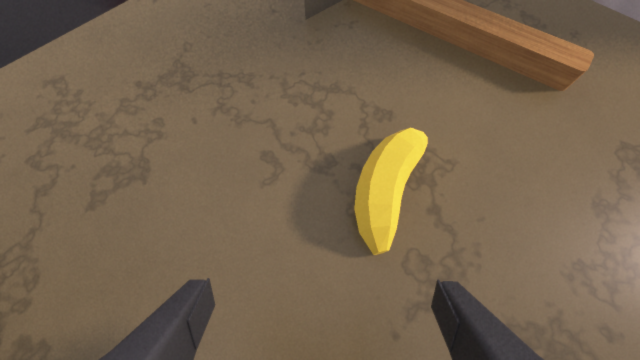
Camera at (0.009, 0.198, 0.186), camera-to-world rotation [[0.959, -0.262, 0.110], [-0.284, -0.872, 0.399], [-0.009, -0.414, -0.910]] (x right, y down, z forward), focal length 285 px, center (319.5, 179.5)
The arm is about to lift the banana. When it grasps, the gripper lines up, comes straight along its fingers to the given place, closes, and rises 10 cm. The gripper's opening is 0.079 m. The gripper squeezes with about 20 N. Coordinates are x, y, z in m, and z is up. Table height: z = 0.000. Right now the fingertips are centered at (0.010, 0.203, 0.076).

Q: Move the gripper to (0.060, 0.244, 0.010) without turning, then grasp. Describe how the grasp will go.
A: It's held firmly, and lifts cleanly.

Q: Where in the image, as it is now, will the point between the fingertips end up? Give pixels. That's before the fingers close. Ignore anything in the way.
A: (378, 209)

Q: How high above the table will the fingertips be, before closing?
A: 0.010 m

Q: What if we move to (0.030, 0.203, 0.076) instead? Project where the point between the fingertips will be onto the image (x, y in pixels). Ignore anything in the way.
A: (374, 275)

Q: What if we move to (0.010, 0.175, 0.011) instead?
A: (338, 355)

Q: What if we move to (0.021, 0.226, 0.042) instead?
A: (330, 243)

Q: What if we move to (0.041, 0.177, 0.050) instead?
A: (411, 336)

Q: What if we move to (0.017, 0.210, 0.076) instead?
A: (336, 268)

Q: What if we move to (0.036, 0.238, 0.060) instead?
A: (354, 200)

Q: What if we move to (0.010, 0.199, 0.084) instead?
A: (326, 303)
